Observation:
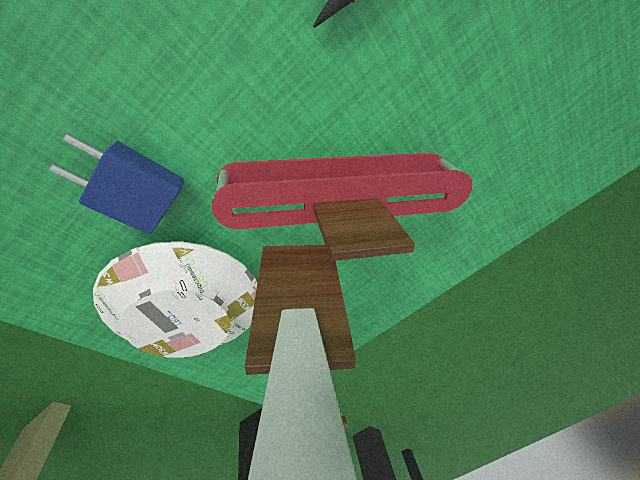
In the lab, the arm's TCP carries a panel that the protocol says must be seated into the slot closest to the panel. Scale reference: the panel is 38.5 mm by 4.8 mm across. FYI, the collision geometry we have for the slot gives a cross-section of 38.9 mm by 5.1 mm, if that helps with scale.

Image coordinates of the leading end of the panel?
(297, 248)
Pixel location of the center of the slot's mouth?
(269, 210)
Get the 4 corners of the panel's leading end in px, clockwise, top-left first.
(263, 246), (332, 244), (331, 251), (263, 253)
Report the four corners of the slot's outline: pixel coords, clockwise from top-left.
(231, 208), (304, 203), (304, 211), (232, 217)
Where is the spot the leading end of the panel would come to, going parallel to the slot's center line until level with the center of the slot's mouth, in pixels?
(295, 239)
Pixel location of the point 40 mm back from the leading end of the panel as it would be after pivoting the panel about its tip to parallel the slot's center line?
(309, 301)
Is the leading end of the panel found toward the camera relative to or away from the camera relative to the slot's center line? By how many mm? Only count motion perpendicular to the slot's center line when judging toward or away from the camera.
away, 22.5 mm
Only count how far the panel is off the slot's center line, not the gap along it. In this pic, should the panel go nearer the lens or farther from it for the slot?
Nearer
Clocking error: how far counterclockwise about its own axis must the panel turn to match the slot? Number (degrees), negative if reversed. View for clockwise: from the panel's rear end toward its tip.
0
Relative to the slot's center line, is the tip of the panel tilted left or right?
right
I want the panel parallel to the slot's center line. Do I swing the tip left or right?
left
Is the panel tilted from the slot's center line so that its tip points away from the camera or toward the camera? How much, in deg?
away, 4°
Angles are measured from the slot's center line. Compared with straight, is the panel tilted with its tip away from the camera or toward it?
It's tilted with its tip away from the camera.
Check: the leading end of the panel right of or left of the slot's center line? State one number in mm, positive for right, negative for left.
+11.9
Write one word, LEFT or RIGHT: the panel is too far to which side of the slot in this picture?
RIGHT
